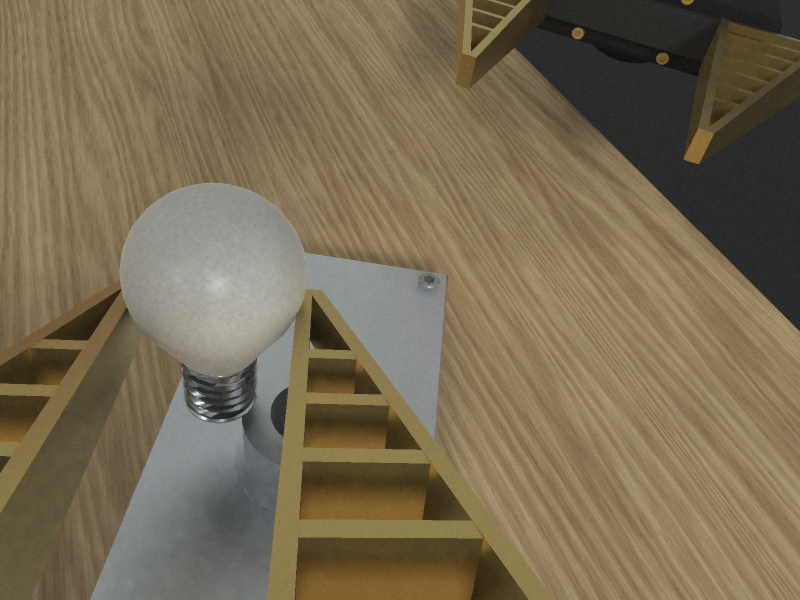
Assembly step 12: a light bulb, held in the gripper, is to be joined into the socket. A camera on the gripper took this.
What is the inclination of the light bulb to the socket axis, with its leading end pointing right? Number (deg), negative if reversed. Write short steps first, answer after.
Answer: Leading end at (221, 397)
30 mm back along its center line: (216, 281)
If it were straight, that would be at (209, 288)
The difference has a component of 7.1 px right
At about 6.22 px/mm, that's 7.1 / 6.22 = 1.1 mm
Its rear end leans asin(1.1 / 30) = 2° that way, so its leading end points left
Answer: -2
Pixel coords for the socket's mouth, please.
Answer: (308, 412)
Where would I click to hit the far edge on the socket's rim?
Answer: (306, 382)
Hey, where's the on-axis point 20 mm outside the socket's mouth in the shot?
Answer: (311, 347)
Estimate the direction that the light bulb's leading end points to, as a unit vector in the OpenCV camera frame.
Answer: [-0.15, 0.74, 0.66]
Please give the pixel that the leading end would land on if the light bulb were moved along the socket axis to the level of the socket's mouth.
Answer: (222, 406)
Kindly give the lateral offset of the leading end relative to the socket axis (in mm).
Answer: 17.1 mm
